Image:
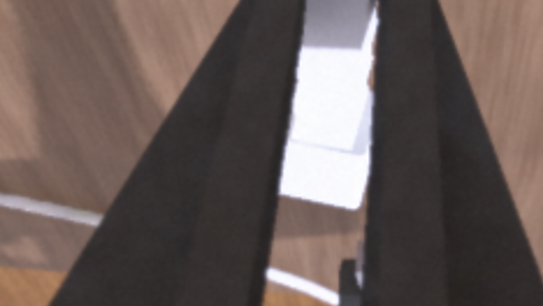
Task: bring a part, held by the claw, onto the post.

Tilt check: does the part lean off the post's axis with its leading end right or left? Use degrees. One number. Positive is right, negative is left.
-17

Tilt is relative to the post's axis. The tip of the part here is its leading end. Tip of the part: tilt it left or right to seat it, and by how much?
Right by 17°
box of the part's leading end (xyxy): [271, 128, 375, 210]
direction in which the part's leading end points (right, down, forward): [-0.06, 0.84, 0.54]
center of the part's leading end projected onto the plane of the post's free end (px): (350, 256)
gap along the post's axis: 24.4 mm
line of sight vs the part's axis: 49°
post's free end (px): (368, 255)

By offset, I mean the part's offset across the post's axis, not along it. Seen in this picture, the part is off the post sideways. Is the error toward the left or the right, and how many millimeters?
Toward the left, 3.0 mm

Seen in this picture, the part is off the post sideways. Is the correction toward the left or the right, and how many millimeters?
Toward the right, 3.0 mm
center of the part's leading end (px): (324, 168)

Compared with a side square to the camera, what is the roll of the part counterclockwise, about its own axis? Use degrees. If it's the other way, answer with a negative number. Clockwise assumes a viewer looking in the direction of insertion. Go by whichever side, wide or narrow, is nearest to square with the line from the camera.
-8
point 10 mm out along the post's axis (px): (358, 221)

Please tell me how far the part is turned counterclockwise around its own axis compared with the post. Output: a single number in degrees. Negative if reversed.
-8

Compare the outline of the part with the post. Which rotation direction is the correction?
Counterclockwise

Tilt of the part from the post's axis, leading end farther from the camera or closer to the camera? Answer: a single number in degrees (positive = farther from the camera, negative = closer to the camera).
-6

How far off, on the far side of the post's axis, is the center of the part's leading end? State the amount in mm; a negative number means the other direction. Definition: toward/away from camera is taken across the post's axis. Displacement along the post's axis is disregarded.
0.8

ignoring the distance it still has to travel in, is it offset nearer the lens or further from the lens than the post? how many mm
further from the lens, 0.8 mm
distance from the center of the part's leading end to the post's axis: 3.1 mm
